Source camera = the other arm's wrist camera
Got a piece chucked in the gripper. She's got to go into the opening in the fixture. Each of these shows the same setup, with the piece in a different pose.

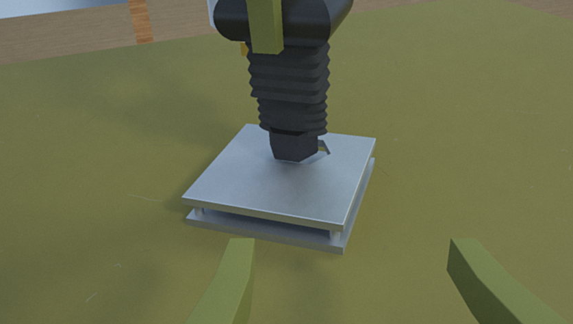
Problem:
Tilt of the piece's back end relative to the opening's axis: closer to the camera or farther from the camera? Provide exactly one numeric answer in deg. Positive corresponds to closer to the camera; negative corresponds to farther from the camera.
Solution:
+2.2

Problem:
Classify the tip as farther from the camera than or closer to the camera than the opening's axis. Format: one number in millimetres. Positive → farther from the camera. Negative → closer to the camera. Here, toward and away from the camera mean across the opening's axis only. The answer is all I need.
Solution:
-6

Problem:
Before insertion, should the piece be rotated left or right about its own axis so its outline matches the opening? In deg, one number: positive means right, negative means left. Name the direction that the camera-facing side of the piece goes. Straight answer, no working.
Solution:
0.0

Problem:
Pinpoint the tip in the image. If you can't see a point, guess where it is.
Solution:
(293, 149)

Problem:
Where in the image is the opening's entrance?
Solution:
(303, 150)

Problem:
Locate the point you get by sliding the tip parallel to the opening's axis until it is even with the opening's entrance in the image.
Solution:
(294, 155)

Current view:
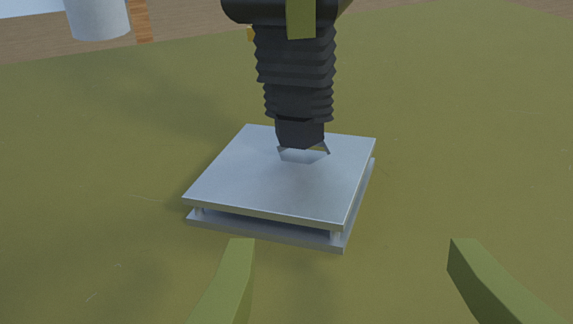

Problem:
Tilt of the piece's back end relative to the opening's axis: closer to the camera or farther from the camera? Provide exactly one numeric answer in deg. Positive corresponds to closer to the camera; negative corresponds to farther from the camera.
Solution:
0.0

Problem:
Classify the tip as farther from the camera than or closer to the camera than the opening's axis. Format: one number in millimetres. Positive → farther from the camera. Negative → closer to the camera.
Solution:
-4

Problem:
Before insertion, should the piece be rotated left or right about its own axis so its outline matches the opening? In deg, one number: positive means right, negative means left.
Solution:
-0.1

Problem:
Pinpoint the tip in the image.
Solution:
(299, 138)

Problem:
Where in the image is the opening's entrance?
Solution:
(303, 150)

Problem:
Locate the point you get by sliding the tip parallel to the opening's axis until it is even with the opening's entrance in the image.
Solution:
(300, 154)

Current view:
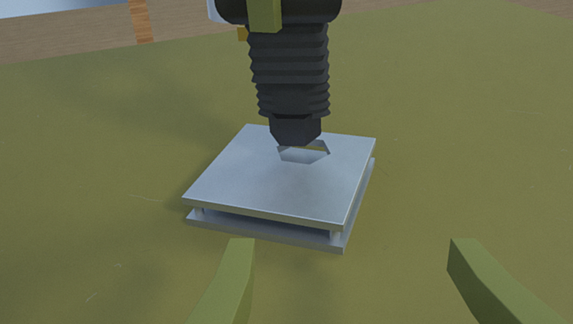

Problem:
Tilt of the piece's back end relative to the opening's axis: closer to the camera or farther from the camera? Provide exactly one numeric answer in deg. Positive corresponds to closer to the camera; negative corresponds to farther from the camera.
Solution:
+2.6

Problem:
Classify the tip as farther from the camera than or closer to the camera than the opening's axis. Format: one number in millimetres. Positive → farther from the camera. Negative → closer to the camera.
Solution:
-7

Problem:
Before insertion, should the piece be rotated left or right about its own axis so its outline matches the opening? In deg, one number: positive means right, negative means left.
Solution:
-10.0

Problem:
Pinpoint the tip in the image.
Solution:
(295, 134)

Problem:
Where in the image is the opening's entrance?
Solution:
(303, 150)

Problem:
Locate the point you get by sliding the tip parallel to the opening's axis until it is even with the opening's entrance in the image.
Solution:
(296, 156)

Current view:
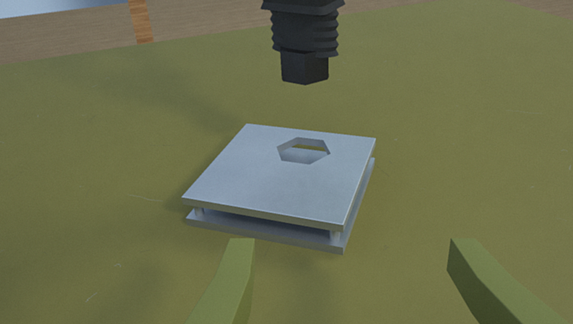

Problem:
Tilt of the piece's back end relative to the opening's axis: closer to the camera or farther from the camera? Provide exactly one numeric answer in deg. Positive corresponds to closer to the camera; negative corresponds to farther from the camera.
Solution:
0.0

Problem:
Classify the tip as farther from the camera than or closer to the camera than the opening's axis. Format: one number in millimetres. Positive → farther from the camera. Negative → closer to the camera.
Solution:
+6

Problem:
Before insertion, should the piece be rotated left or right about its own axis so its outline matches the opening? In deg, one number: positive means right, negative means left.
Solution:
+12.3

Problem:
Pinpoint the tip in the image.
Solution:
(305, 75)

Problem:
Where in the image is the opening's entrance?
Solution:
(303, 150)

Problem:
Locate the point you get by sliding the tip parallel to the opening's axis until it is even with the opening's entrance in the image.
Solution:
(307, 144)

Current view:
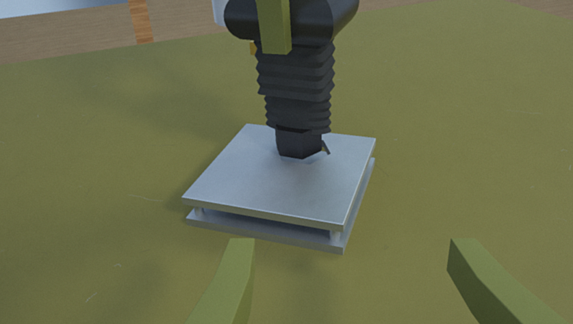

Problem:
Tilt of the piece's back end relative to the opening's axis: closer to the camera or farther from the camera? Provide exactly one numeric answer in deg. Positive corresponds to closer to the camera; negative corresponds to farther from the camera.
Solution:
+0.2

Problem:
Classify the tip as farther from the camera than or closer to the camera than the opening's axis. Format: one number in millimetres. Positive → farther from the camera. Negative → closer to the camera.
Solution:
+2

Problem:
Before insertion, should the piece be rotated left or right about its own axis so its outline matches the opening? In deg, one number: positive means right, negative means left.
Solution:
+2.7

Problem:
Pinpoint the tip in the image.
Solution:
(298, 147)

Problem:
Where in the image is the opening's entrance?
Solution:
(303, 150)

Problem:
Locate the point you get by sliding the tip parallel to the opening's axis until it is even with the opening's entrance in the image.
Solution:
(298, 148)

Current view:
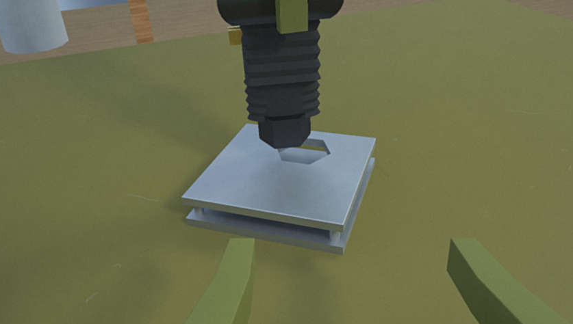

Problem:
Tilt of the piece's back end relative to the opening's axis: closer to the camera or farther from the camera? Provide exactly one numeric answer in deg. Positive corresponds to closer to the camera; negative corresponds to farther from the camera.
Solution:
+0.2

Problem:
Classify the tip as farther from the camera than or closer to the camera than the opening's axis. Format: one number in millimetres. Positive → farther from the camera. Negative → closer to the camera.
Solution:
-8

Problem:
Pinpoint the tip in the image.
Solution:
(285, 137)

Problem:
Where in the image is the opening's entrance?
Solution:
(303, 150)

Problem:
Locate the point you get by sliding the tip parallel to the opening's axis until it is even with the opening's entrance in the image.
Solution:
(286, 157)

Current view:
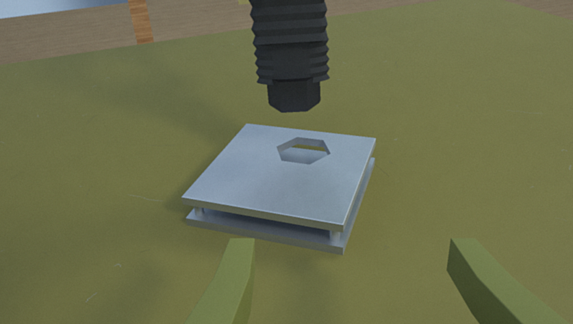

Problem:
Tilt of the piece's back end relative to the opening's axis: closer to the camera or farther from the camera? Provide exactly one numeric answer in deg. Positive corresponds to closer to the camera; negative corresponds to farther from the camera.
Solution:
-3.7

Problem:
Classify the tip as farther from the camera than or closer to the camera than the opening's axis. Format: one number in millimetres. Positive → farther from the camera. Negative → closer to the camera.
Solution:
+1

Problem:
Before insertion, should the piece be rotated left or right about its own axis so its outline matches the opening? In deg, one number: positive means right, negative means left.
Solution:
-17.9

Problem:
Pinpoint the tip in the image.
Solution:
(294, 104)

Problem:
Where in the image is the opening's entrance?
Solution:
(303, 150)

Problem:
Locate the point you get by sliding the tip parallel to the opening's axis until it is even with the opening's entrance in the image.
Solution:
(296, 149)

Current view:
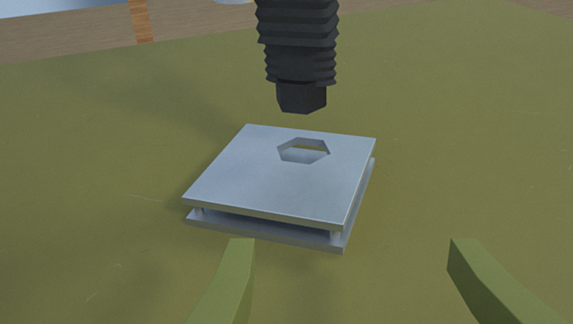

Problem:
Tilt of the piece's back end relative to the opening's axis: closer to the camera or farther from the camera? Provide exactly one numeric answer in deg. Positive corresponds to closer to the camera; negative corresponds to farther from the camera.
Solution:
0.0

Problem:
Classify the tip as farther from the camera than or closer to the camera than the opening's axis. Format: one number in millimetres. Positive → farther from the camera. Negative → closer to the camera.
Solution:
0

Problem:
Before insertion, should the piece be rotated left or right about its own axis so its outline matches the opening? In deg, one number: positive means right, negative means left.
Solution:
0.0

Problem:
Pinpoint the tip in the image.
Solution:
(301, 104)

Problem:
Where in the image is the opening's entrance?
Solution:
(303, 150)

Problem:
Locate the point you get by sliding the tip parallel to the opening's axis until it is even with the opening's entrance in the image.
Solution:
(303, 150)
